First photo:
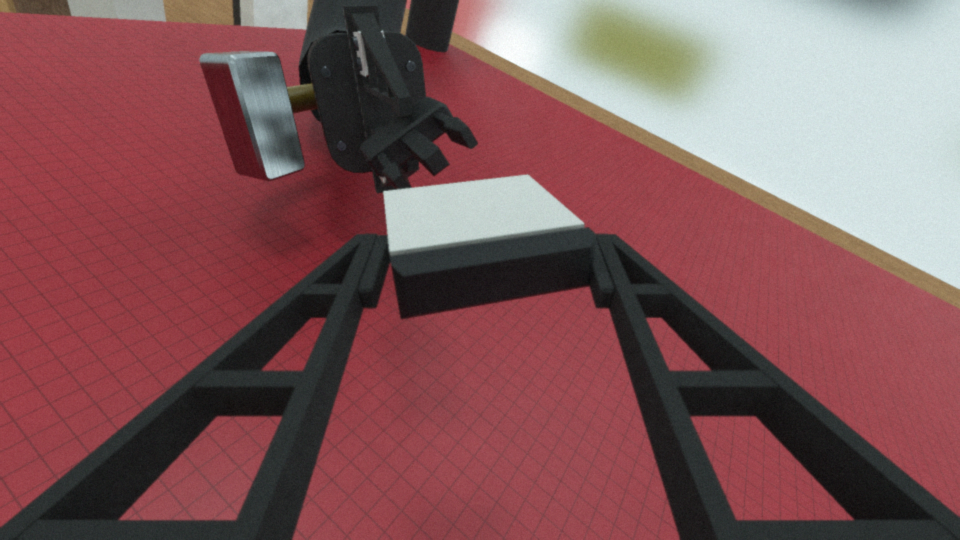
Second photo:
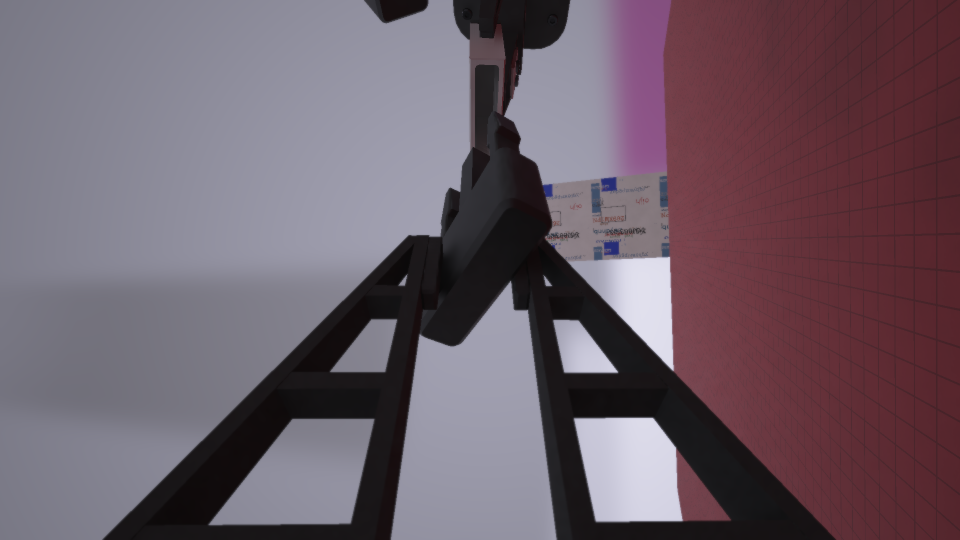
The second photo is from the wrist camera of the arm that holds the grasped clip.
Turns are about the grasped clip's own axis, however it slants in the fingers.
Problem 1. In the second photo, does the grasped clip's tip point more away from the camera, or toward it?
Away
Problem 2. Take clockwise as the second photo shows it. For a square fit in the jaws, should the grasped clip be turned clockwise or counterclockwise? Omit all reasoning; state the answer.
Counterclockwise
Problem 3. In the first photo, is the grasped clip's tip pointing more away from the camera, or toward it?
Toward
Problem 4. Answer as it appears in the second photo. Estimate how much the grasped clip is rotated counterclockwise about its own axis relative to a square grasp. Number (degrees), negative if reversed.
-28
